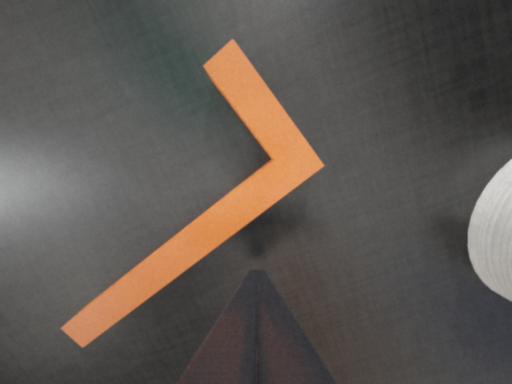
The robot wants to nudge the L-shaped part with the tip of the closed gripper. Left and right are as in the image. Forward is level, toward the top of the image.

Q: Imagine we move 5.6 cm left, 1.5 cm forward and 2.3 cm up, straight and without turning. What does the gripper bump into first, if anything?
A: Nothing

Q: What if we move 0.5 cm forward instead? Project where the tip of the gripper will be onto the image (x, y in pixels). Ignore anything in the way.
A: (257, 264)
